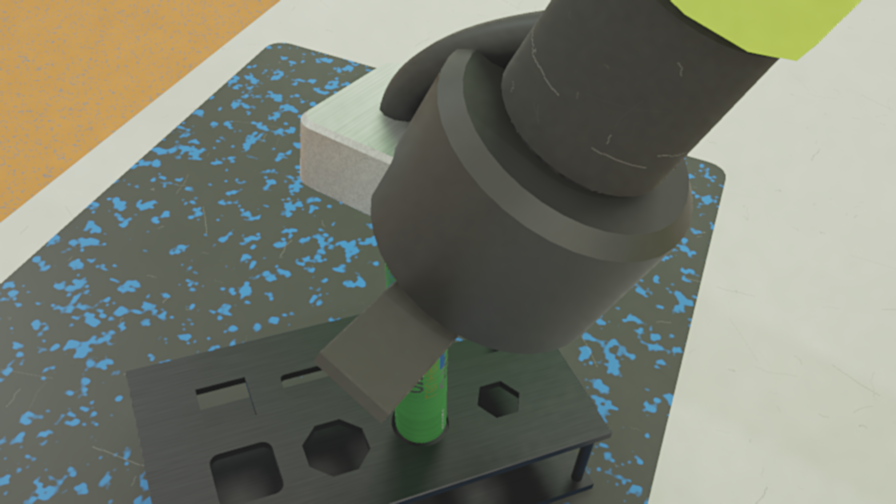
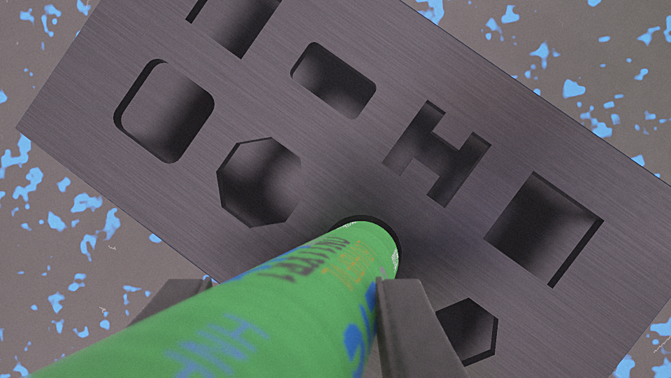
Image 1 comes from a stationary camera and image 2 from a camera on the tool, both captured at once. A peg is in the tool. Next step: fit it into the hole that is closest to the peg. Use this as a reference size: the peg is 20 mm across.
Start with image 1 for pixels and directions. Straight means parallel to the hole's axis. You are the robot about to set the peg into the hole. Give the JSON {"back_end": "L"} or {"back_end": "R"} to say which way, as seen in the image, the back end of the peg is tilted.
{"back_end": "L"}
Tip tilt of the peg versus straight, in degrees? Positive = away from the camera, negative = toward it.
+7°
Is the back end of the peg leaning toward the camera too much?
Yes
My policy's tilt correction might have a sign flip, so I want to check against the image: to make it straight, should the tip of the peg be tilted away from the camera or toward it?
The tip should be tilted toward the camera.
